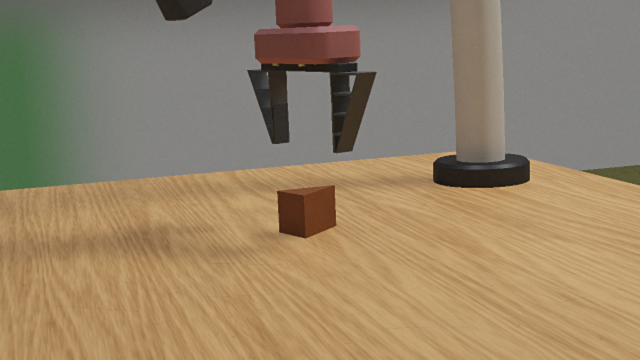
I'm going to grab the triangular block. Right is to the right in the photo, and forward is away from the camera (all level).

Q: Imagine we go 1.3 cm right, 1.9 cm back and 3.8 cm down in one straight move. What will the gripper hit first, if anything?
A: The triangular block
